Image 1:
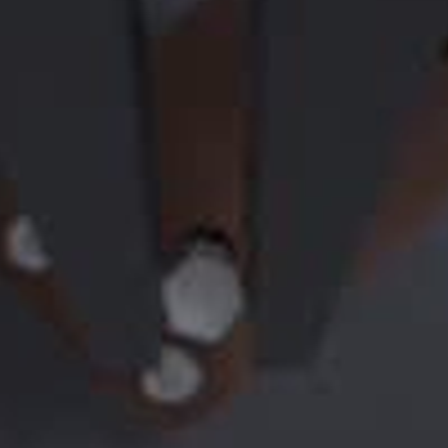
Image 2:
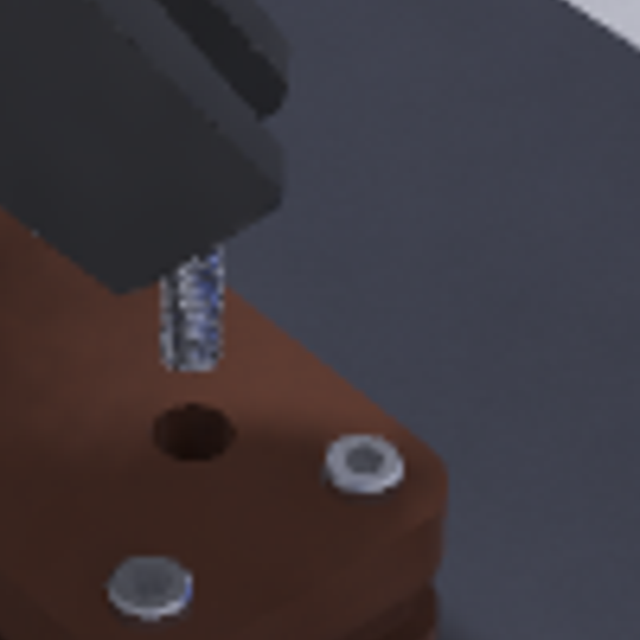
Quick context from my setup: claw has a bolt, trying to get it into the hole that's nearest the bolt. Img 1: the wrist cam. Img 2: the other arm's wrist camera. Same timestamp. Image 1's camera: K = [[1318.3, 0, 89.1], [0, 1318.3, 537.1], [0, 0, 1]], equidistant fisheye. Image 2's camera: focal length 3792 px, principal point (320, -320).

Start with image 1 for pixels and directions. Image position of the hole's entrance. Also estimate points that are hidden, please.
(206, 254)
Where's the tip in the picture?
(202, 261)
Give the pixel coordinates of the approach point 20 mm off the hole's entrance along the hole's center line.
(208, 289)
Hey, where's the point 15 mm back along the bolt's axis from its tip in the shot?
(203, 288)
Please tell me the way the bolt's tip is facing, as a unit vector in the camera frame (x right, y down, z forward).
[0.08, -0.34, 0.94]
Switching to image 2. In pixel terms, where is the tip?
(190, 354)
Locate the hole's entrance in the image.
(193, 432)
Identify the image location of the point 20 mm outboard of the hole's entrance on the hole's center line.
(201, 191)
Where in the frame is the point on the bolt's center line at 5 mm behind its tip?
(192, 294)
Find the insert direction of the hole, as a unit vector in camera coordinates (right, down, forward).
[-0.04, 0.86, 0.51]
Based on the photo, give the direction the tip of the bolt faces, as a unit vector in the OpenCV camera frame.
[-0.04, 0.86, 0.51]
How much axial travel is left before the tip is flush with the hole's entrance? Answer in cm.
0.7 cm
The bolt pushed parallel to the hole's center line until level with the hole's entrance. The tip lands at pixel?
(188, 436)
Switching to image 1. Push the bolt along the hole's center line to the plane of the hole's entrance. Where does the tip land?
(202, 251)
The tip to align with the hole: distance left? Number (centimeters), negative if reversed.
0.0
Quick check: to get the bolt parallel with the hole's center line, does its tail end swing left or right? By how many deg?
right, 0.1°
